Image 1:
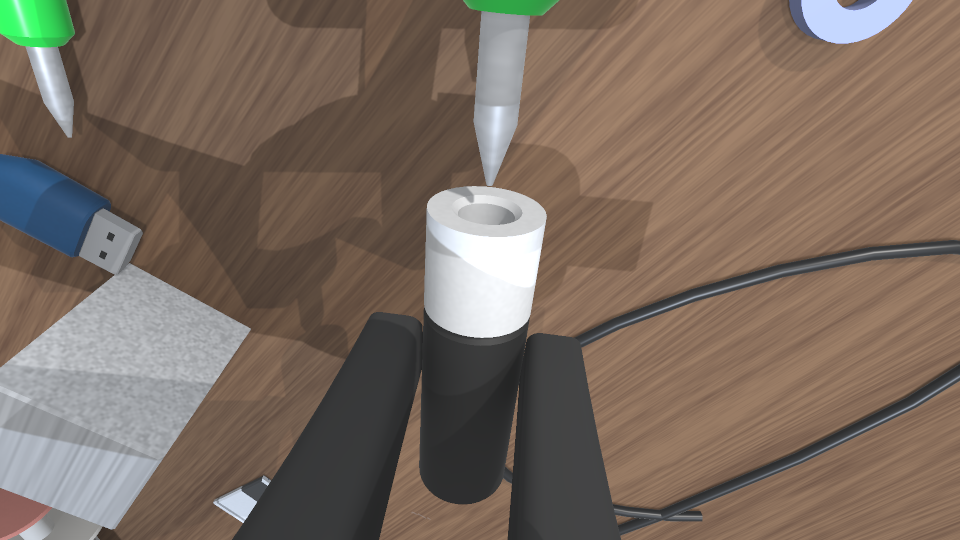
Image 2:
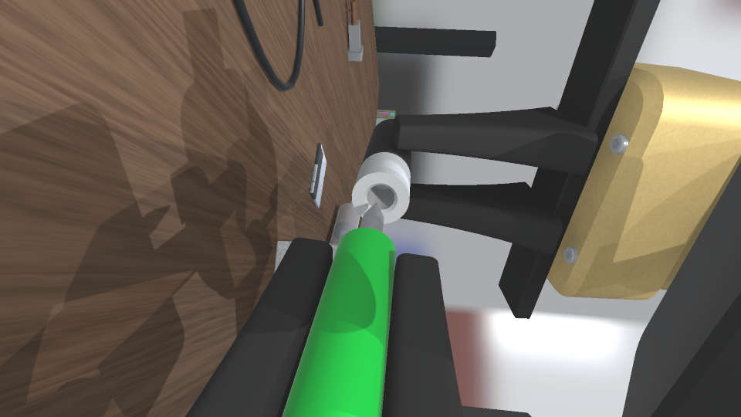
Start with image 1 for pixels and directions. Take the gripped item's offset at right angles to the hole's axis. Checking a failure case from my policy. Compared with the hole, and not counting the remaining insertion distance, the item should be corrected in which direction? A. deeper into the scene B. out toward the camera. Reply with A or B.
B
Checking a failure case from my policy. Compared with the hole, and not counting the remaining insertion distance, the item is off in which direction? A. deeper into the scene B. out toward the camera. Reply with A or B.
A
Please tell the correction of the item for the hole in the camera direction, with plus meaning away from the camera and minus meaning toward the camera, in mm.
-0.7 mm
